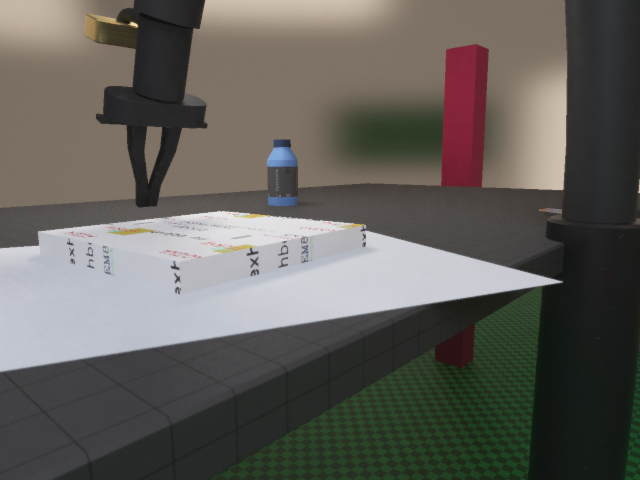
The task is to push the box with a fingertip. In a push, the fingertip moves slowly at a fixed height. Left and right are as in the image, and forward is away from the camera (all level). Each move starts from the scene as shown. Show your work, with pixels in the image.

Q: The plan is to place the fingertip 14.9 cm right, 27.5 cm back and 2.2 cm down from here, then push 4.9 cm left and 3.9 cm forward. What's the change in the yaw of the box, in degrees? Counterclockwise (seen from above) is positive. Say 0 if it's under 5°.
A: Center of mass: (208, 239)
Path: (233, 284) to (171, 269)
Looking along the push, its line passes 8.1 cm left of the center of mass.
Pushing on the left turns it clockwise.
Answer: -12

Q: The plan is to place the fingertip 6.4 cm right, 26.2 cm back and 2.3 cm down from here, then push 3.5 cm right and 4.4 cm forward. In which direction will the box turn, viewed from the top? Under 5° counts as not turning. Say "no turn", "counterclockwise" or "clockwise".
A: Center of mass: (208, 239)
Path: (99, 281) to (176, 265)
Looking along the push, its line passes 5.1 cm right of the center of mass.
Pushing on the right turns it counterclockwise.
Answer: counterclockwise

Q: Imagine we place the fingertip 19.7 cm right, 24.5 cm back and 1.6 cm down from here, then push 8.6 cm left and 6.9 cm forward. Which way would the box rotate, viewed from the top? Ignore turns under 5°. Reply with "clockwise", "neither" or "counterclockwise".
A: Center of mass: (208, 239)
Path: (315, 262) to (207, 245)
Looking along the push, its line passes 2.8 cm left of the center of mass.
Pushing on the left turns it clockwise.
Answer: clockwise
